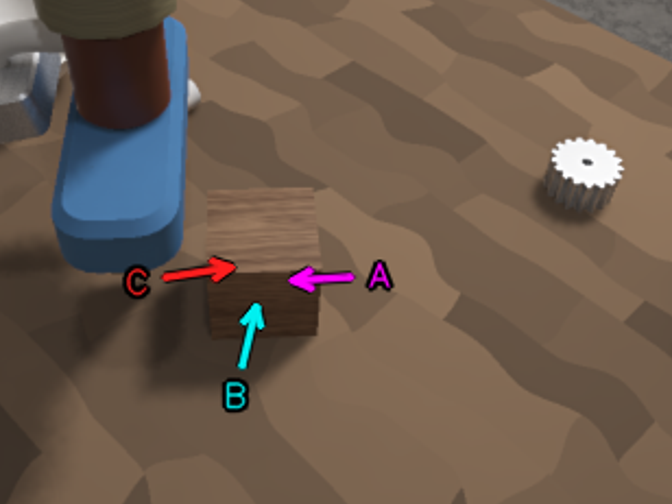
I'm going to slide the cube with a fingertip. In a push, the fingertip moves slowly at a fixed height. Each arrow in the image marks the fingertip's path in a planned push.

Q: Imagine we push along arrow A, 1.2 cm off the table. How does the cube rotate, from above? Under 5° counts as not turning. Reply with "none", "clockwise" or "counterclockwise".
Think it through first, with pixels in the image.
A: The push goes from [350, 277] to [293, 280].
In the image, it goes mostly left.
The center of mass is at [262, 263]. Projected to the push's height, it's at [262, 282].
The push's line passes through the center of mass.
Pushing left, through the center of mass, slides it with almost no turn.
Answer: none
